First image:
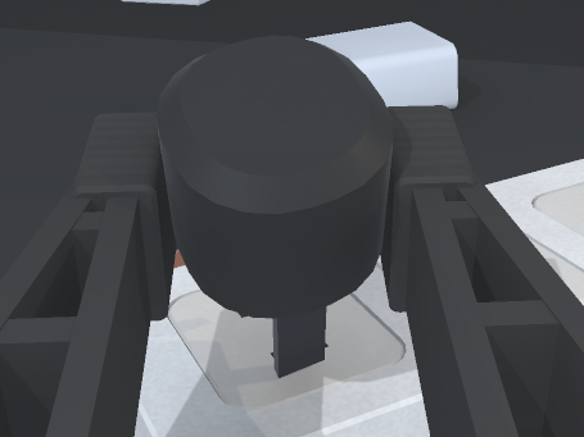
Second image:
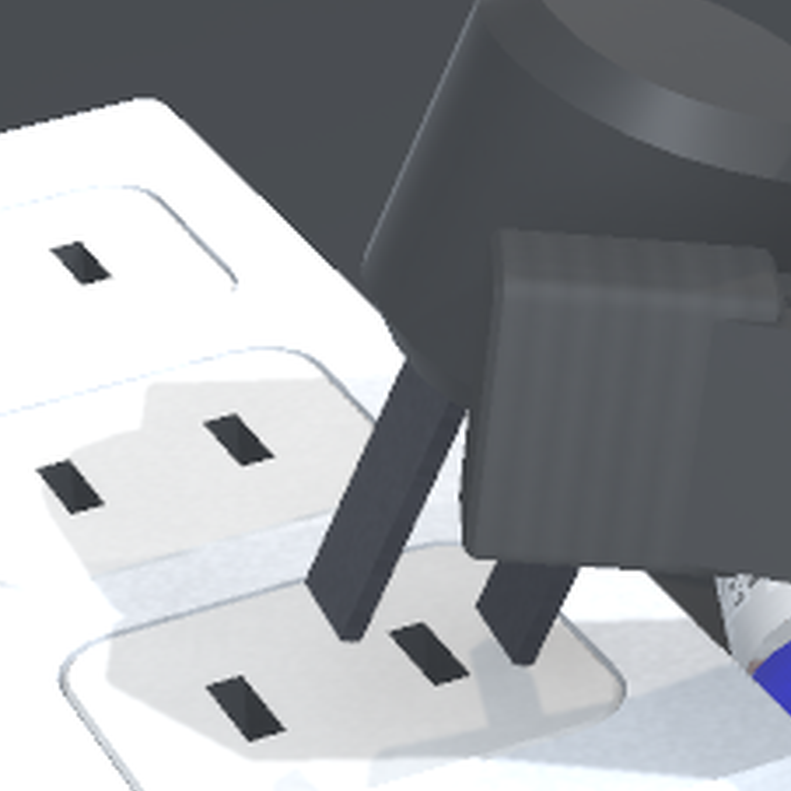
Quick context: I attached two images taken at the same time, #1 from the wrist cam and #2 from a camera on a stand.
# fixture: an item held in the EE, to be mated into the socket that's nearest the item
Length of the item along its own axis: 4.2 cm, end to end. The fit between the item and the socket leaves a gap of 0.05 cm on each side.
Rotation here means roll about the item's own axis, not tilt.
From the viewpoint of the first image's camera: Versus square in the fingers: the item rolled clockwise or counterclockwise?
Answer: counterclockwise
